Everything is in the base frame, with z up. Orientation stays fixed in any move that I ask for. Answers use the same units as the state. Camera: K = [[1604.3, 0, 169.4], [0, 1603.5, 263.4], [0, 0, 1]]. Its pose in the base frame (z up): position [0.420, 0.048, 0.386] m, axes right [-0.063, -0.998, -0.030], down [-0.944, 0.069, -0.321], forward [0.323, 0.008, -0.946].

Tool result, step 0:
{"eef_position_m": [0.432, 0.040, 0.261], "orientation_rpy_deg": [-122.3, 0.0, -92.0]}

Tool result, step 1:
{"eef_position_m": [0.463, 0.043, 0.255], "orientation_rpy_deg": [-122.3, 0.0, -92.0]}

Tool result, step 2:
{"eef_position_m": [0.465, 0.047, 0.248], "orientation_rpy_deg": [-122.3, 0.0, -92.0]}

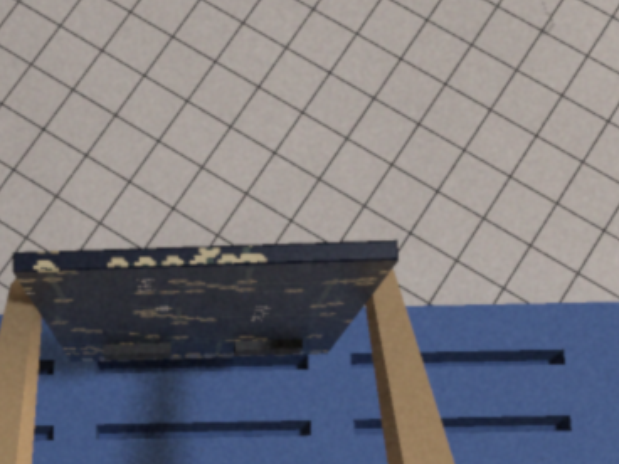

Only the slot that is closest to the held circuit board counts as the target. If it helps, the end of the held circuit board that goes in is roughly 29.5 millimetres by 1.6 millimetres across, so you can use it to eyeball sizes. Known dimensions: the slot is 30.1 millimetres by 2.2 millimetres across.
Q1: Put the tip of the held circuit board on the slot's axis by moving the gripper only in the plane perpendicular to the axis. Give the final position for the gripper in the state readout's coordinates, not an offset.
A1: [0.465, 0.047, 0.248]

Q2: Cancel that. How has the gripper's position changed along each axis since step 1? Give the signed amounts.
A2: [0.002, 0.004, -0.007]

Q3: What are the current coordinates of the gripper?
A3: [0.465, 0.047, 0.248]
